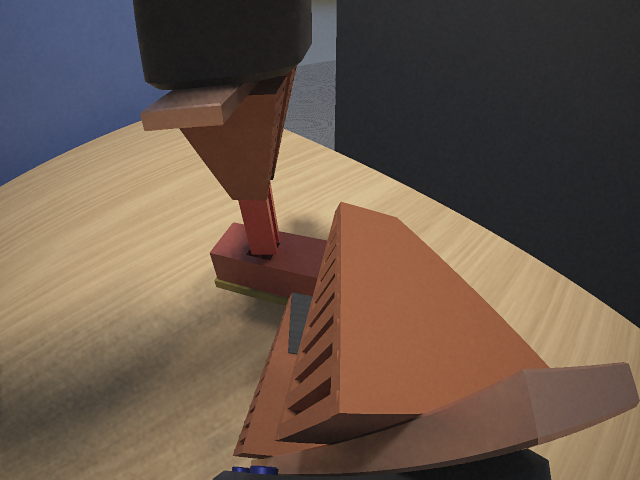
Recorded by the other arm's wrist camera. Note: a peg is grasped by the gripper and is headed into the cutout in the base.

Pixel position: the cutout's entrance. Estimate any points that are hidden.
(263, 248)

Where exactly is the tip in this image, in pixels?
(266, 246)

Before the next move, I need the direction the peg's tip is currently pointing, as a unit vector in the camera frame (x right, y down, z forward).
[0.05, 0.75, 0.66]

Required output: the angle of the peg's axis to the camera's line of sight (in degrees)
49 degrees

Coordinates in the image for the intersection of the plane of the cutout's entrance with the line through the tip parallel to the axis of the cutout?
(266, 249)

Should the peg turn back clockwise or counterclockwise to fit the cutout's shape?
clockwise

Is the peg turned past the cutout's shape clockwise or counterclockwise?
counterclockwise

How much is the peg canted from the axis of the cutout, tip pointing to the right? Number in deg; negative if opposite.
3

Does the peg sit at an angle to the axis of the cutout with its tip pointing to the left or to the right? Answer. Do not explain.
right

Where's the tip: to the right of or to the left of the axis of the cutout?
right

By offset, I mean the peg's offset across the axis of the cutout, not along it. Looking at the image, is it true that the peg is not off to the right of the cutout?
No
